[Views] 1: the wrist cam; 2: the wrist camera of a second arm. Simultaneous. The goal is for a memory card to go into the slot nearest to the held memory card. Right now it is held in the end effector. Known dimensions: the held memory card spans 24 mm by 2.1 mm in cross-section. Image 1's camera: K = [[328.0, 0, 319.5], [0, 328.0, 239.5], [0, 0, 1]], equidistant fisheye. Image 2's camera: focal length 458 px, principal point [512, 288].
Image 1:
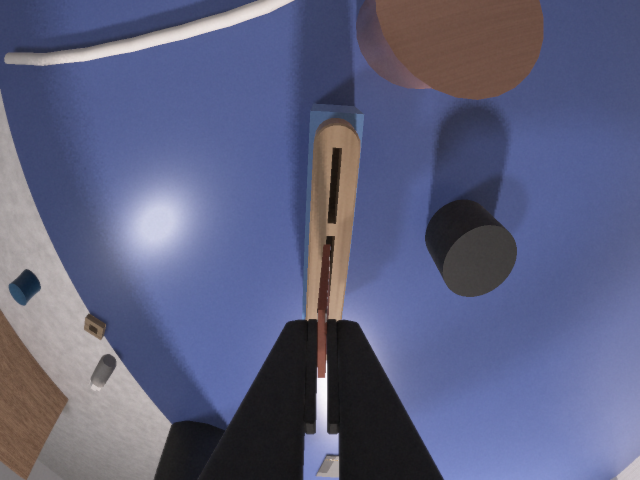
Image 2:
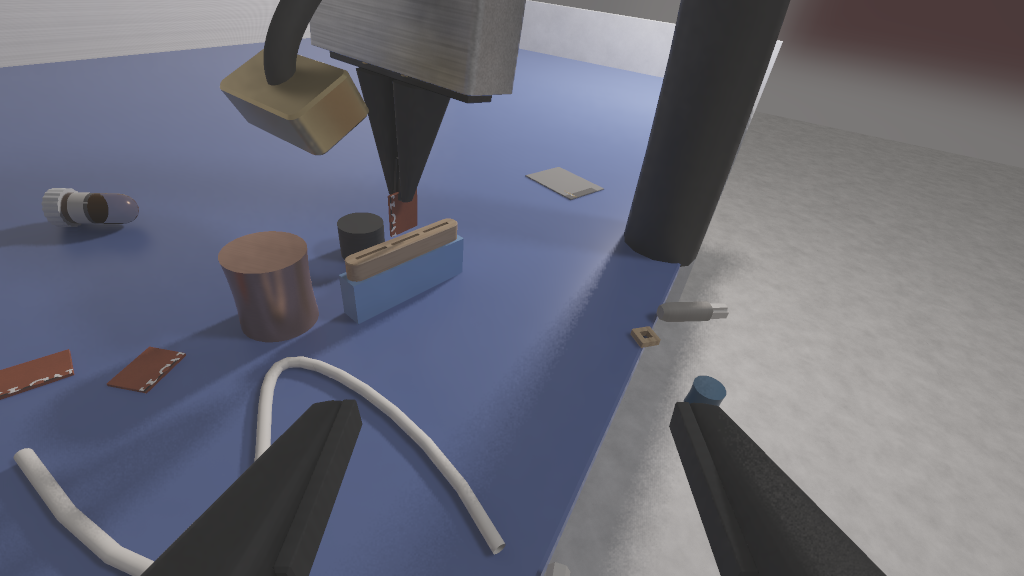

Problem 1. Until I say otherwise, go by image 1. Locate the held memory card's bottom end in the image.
[326, 277]

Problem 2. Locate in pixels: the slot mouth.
[328, 267]

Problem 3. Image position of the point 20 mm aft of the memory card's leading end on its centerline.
[323, 316]

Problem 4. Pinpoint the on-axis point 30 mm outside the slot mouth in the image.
[329, 327]

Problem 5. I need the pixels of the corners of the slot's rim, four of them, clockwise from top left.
[326, 235], [335, 236], [329, 296], [322, 295]

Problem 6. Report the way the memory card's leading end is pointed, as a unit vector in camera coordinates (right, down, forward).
[0.05, -0.44, 0.90]

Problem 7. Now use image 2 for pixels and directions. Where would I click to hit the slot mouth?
[405, 239]

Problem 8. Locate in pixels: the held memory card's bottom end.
[404, 230]

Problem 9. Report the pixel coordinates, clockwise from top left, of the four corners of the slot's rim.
[390, 243], [417, 233], [419, 234], [392, 245]

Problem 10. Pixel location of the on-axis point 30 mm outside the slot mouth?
[403, 202]

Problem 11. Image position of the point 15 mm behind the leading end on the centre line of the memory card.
[403, 212]

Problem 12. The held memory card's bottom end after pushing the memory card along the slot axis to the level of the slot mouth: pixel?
[404, 240]

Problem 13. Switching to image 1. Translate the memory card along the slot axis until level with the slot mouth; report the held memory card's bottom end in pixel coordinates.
[326, 264]

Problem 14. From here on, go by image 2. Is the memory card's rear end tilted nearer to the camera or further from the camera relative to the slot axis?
Nearer

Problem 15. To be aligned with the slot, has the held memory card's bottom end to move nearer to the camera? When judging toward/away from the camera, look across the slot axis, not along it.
No

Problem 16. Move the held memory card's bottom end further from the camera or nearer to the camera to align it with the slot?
Further

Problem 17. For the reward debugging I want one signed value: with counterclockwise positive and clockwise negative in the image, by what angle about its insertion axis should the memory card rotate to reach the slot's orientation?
-3°

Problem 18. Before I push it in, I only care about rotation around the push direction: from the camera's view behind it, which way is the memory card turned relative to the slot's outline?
Counterclockwise
